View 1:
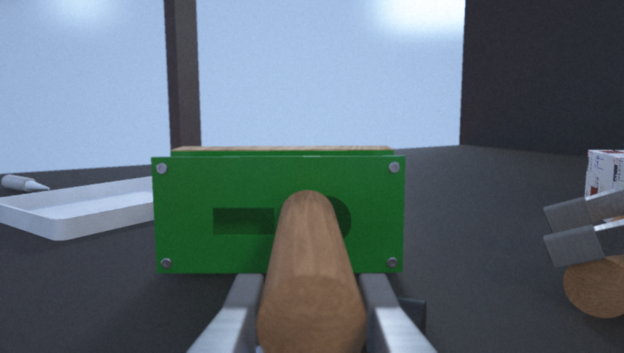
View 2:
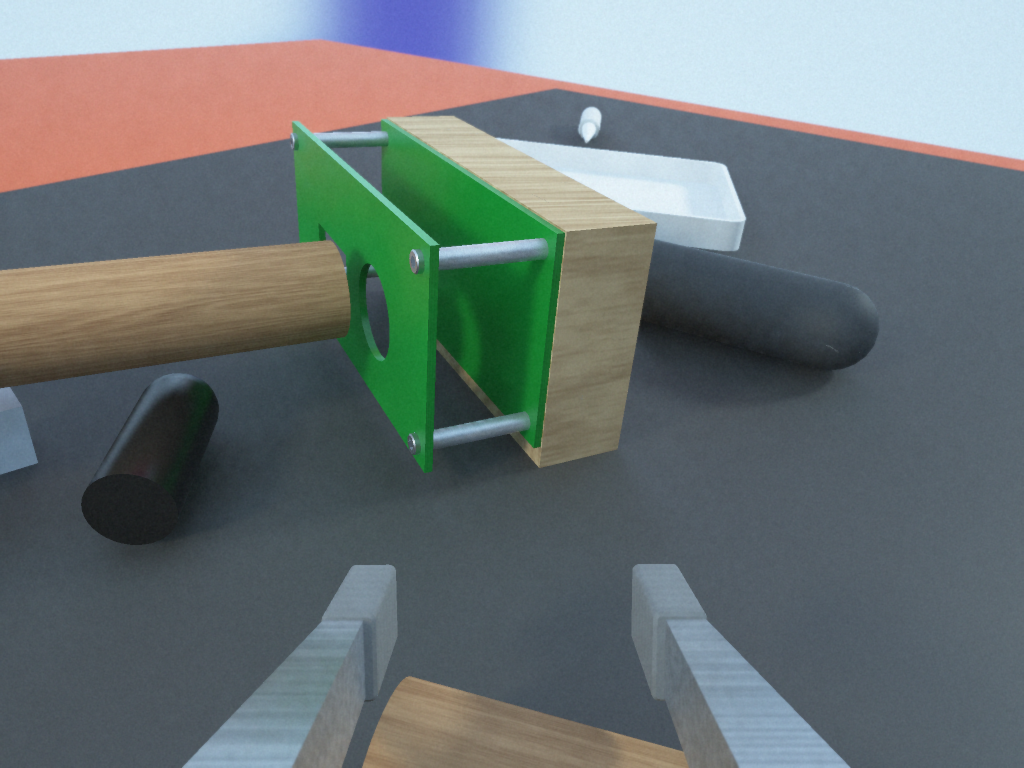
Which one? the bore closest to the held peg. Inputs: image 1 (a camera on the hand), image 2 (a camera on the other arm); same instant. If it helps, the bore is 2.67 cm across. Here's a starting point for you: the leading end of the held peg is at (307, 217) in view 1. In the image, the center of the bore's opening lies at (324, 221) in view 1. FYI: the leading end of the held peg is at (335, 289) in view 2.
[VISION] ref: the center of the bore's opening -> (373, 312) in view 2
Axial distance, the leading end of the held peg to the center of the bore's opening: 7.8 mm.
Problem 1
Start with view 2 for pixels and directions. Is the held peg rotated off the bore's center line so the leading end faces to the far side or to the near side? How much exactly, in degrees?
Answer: Far side, 1 degree
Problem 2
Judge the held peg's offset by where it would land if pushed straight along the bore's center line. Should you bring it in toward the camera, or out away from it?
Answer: In toward the camera
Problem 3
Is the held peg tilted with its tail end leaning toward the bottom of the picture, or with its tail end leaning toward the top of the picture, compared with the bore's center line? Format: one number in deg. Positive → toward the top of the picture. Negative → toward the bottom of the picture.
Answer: 0
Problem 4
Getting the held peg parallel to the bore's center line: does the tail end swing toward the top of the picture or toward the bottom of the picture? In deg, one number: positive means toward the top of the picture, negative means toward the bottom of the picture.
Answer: 0
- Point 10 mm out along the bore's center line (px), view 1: (325, 226)
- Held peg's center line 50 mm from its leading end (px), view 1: (308, 248)
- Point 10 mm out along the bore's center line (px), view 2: (337, 317)
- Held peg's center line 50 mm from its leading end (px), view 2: (134, 313)
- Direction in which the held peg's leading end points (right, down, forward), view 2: [0.88, -0.18, 0.43]
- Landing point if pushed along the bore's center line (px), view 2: (363, 286)
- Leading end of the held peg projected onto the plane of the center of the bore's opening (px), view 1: (307, 213)
